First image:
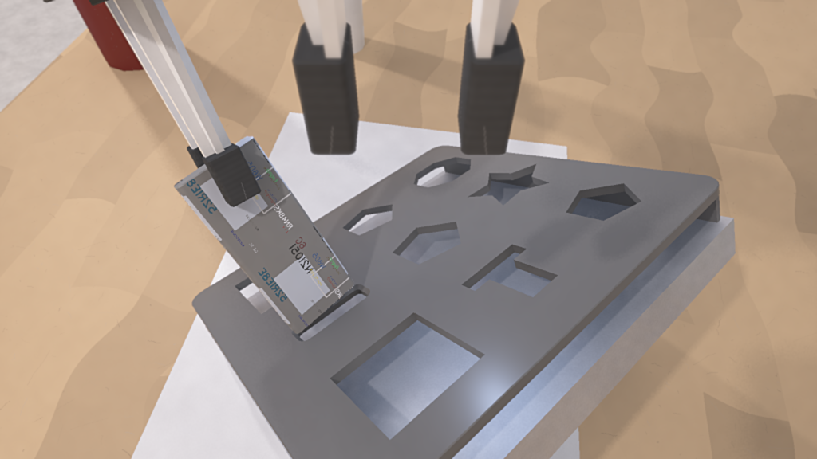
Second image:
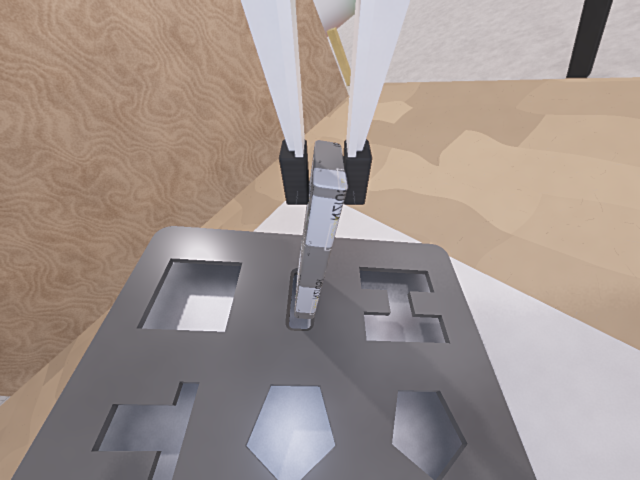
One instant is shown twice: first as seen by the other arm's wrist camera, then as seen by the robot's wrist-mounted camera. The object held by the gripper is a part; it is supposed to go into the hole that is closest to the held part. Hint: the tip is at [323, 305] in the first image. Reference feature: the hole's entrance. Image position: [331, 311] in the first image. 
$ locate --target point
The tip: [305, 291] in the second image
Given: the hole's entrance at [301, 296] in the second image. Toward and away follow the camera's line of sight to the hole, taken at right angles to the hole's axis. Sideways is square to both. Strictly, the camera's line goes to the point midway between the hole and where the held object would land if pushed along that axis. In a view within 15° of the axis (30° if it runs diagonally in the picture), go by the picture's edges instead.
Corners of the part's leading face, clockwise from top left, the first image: [290, 327], [346, 279], [355, 284], [298, 334]
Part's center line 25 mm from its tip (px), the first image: [295, 268]
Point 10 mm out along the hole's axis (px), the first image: [323, 295]
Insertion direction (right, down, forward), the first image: [0.33, 0.83, 0.45]
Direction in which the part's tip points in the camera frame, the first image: [0.45, 0.77, 0.45]
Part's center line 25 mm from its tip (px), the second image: [310, 265]
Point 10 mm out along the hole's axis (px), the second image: [302, 289]
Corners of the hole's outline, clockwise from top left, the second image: [293, 270], [312, 271], [310, 327], [288, 327]
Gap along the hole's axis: 4 mm
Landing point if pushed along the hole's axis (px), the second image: [305, 294]
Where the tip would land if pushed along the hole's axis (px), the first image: [326, 311]
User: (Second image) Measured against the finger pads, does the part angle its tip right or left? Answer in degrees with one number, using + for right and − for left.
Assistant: -9
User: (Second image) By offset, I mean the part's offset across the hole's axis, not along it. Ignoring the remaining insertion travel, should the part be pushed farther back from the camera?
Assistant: No.
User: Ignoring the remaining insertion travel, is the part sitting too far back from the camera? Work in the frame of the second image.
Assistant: Yes.
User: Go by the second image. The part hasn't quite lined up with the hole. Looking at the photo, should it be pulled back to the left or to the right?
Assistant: It should be pulled back to the left.
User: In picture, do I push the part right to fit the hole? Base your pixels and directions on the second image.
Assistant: No
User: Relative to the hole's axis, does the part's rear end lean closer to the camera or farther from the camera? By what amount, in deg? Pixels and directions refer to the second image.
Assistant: 7° farther
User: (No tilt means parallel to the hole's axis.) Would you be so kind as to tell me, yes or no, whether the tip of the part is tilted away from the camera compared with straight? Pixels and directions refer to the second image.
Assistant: No
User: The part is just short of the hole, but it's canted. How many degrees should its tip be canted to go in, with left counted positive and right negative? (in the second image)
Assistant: -3°
